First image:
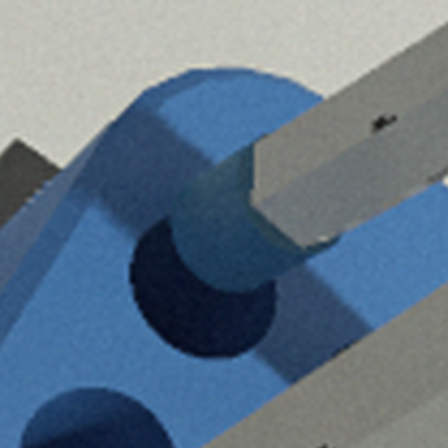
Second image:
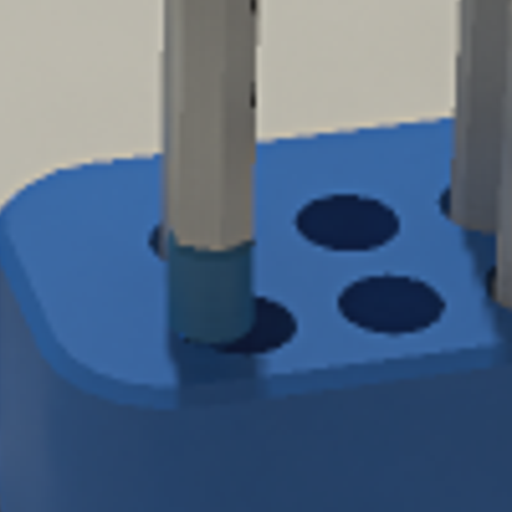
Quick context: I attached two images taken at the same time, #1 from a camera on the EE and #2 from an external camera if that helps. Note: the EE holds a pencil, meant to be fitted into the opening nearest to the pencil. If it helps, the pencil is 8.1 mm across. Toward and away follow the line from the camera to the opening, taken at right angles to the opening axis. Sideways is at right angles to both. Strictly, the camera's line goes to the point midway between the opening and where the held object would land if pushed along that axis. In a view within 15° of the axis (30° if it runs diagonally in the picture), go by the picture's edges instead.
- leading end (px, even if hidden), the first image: (220, 236)
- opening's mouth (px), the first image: (204, 285)
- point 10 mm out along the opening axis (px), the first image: (276, 229)
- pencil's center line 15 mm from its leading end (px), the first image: (344, 163)
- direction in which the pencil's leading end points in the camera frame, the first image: [-0.67, 0.29, 0.69]
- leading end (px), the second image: (209, 330)
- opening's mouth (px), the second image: (243, 324)
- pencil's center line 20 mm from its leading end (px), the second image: (212, 135)
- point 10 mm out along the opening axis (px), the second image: (245, 233)
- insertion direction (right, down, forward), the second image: [-0.06, 0.73, 0.68]
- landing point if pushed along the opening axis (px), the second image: (209, 333)
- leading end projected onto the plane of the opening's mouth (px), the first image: (218, 238)
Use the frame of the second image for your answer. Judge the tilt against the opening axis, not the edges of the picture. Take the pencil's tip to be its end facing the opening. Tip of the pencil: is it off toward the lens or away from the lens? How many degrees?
Toward the lens, 5°
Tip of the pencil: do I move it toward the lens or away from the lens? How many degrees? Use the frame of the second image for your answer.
Away from the lens, 5°
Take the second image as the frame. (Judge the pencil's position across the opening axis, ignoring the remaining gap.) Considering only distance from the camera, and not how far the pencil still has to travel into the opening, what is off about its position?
It is too close to the camera
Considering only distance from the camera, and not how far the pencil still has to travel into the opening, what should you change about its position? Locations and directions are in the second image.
Move it farther from the camera
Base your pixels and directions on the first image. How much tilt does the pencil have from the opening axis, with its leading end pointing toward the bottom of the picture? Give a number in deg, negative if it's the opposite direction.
-5
